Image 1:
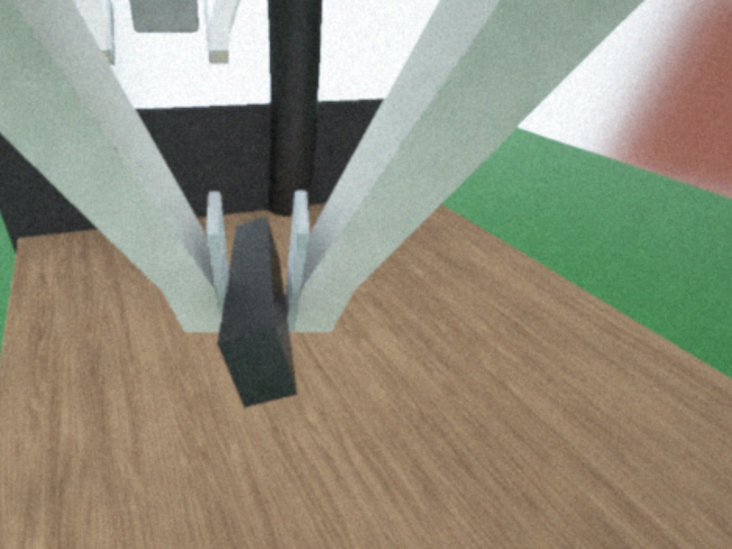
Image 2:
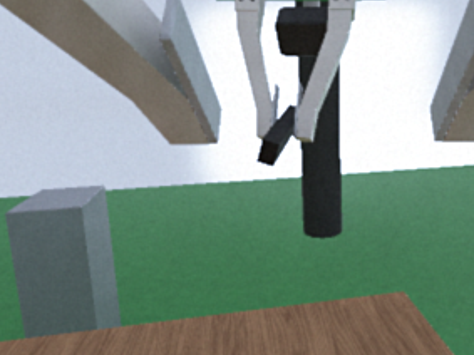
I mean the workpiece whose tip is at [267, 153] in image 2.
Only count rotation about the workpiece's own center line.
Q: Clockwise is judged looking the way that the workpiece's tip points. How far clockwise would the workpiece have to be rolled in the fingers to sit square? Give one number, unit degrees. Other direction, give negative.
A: 17
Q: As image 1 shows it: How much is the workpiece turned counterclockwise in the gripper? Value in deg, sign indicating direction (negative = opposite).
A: 17
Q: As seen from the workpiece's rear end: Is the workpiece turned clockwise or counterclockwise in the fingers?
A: Counterclockwise
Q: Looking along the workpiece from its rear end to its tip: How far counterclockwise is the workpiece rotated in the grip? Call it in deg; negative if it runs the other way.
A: 17
